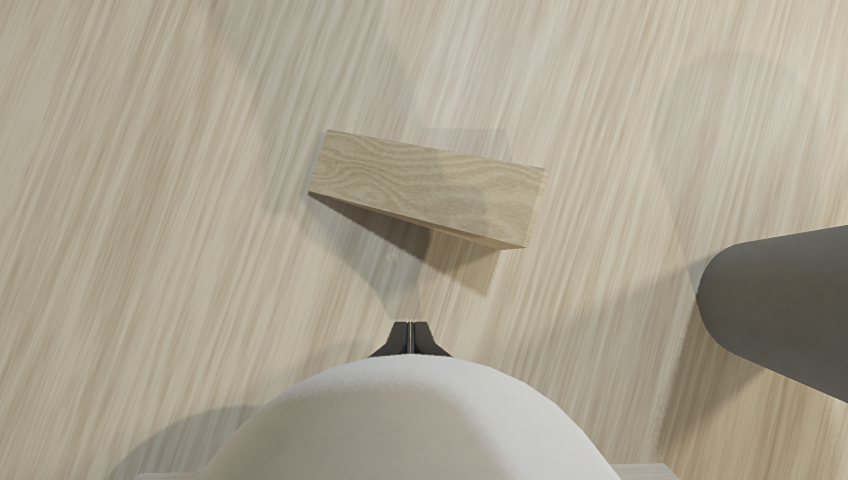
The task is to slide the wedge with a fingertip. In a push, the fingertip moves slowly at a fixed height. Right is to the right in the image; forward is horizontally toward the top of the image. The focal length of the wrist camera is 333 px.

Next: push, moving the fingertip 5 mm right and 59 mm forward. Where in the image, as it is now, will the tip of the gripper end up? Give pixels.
[421, 203]

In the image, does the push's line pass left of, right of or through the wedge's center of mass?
Left of it

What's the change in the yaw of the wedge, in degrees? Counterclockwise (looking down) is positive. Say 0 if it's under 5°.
-17

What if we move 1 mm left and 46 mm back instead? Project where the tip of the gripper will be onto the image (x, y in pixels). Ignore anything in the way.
[409, 442]
